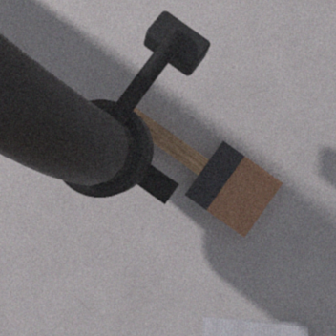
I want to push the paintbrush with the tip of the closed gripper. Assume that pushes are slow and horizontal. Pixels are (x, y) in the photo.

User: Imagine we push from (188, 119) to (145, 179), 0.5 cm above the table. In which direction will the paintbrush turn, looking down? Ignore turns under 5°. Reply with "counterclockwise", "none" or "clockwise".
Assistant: counterclockwise
